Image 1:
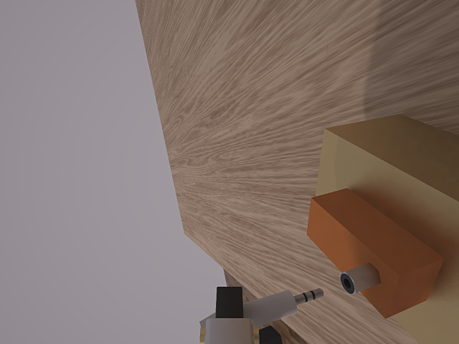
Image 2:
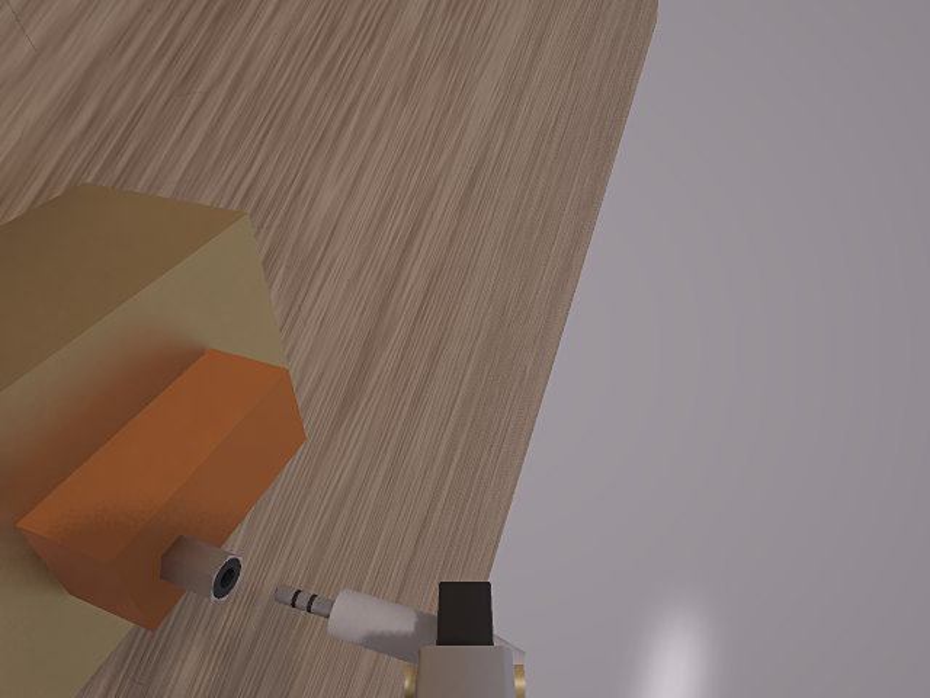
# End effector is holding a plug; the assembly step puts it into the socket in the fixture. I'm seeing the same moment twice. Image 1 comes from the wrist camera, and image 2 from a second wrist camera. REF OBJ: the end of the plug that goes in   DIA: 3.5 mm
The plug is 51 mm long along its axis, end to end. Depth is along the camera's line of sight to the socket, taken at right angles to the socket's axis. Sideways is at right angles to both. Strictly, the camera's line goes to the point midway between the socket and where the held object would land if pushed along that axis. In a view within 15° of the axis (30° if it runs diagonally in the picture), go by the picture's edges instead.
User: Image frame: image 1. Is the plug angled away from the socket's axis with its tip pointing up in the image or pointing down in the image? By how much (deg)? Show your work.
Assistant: Tip at (322,292)
30 mm back along its center line: (254,313)
If it were straight, that would be at (256,317)
The difference has a component of 4.2 px up in the image
At about 2.86 px/mm, that's 4.2 / 2.86 = 1.5 mm
Its rear end leans asin(1.5 / 30) = 3° that way, so its tip points down in the image
Answer: 3° down

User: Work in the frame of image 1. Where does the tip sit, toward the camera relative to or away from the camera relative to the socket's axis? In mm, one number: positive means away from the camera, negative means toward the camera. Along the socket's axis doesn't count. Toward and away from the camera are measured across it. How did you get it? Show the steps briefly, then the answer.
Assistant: Image 1: tip at (322,292), socket at (347,283)
Image 2: tip at (277,592), socket at (227,577)
Let g be the gap along the axis, d the offset away from image 1's camera, and s the offset downward in image 1
s ≈ -0.4 mm
In image 1 it looks 10.7 mm out along the axis: 0.85 g + 0.52 d = 10.7
In image 2 it looks 10.3 mm out along the axis: 0.86 g - 0.29 d - 0.41 s = 10.3
Solving: g = 12.1 mm, d = 0.8 mm
Answer: 0.8

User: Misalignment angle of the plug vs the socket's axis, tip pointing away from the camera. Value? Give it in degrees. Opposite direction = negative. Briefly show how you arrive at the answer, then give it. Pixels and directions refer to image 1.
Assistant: If it were straight, the plug would be seen about 63° from end-on
It's seen about 65° from end-on
Its rear end leans 65 - 63 = 2° away from the camera, so its tip points toward the camera
Answer: -2
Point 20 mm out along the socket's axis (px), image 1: (306,299)
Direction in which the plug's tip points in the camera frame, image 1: [0.95, -0.18, 0.26]
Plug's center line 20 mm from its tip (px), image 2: (367,621)
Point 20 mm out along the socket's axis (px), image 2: (309,610)
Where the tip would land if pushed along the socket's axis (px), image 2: (229,573)
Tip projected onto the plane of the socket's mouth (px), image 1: (345,282)
